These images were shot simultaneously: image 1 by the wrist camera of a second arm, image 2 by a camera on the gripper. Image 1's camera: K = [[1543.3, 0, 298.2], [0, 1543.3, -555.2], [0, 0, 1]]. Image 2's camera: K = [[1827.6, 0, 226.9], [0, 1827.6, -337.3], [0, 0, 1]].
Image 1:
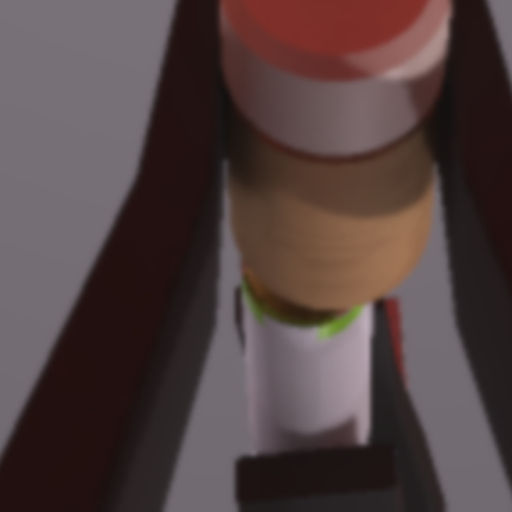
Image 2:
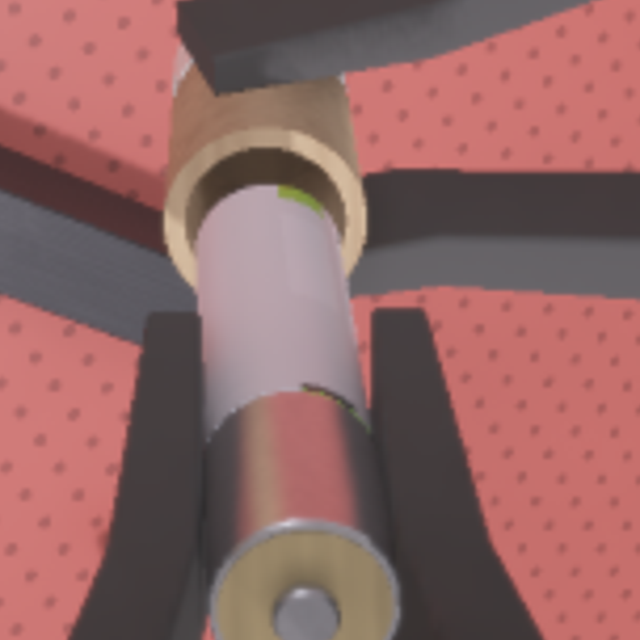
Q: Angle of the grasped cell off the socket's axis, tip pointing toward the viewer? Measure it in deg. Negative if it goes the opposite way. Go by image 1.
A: -2

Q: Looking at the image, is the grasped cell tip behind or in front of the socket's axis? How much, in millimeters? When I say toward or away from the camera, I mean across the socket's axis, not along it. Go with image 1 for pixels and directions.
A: 0.2 mm in front
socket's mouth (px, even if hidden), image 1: [330, 206]
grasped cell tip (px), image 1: [306, 259]
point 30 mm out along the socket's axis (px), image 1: [327, 353]
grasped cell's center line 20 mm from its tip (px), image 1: [308, 359]
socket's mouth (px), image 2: [265, 222]
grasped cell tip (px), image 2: [267, 248]
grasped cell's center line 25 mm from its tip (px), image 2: [283, 401]
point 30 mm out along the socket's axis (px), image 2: [272, 390]
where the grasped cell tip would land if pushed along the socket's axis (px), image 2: [265, 200]
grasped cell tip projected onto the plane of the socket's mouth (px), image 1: [306, 208]

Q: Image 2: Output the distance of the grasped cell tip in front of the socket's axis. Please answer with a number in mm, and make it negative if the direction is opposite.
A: 2.5

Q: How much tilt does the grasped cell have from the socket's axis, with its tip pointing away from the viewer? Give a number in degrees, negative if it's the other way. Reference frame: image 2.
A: -1
